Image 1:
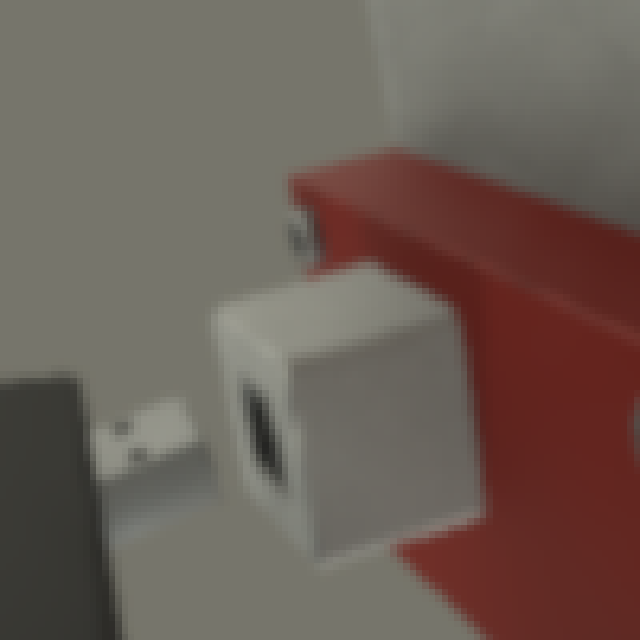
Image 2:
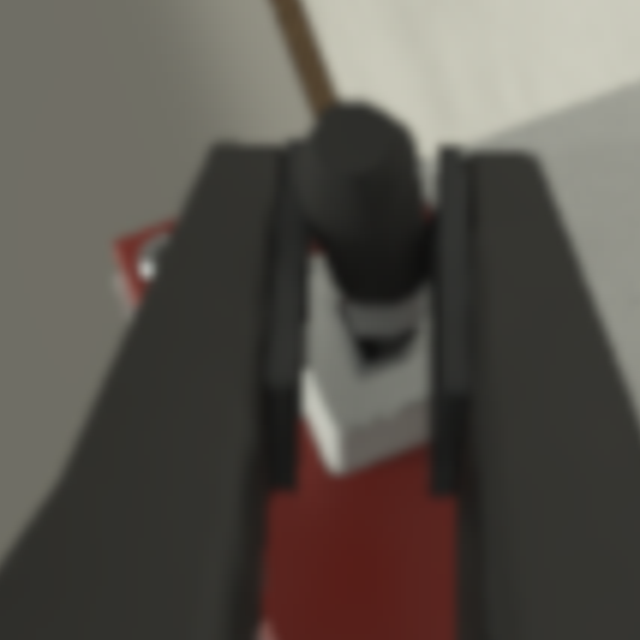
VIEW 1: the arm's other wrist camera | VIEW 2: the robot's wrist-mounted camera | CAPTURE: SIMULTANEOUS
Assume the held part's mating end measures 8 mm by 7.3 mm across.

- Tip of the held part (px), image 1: [197, 444]
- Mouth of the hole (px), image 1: [262, 433]
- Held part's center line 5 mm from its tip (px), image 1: [145, 466]
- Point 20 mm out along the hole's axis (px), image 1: [47, 498]
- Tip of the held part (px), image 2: [389, 298]
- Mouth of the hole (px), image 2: [380, 322]
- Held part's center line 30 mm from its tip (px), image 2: [361, 181]
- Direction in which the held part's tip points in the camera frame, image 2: [0.13, 0.38, 0.91]
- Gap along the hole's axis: 6.0 mm
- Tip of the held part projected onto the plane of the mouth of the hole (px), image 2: [387, 319]
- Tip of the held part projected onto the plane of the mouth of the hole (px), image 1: [260, 425]

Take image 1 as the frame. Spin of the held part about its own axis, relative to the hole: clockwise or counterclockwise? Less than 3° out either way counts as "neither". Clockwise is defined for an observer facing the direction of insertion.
Clockwise
